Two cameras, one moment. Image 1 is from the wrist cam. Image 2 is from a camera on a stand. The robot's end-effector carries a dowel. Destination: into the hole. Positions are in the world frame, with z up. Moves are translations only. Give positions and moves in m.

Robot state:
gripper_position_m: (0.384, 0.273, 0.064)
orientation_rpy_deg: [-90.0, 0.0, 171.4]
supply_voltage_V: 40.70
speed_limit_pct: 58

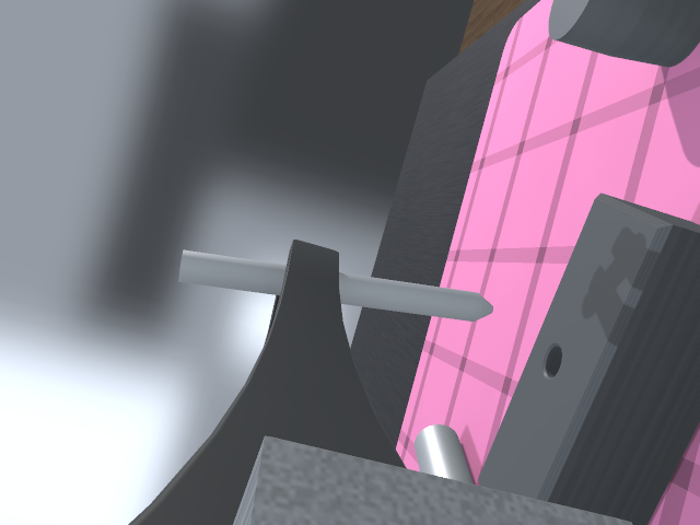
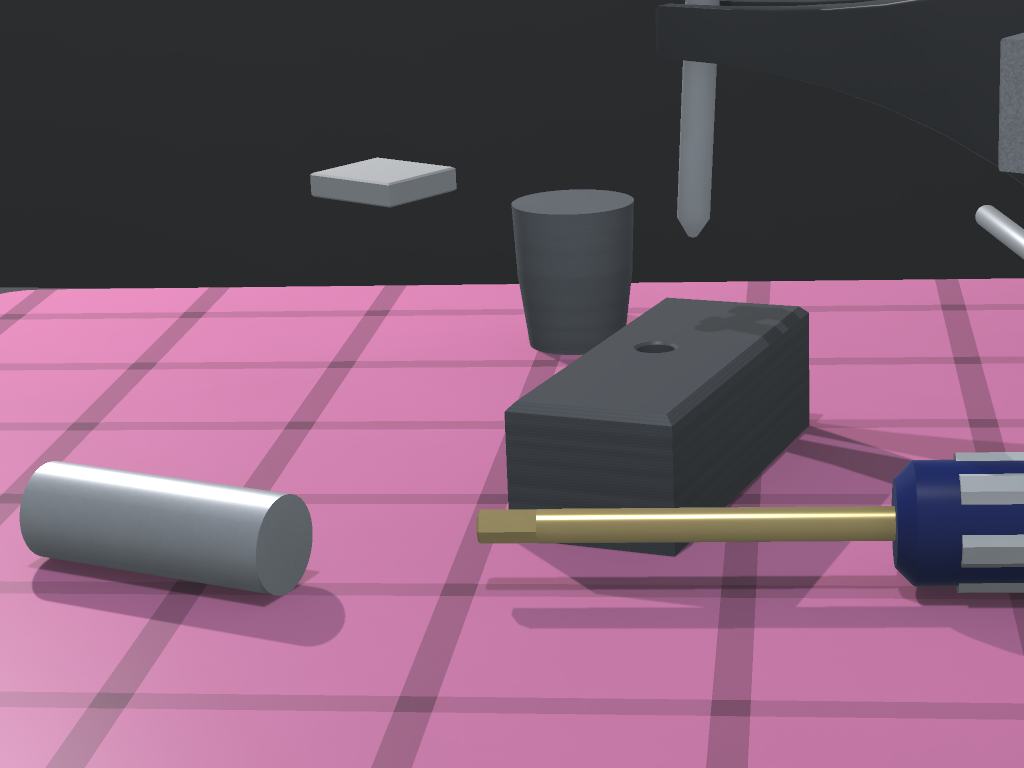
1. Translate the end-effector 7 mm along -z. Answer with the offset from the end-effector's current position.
(0.000, 0.000, -0.007)

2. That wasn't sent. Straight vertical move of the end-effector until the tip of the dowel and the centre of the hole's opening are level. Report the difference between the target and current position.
(0.000, 0.000, -0.020)
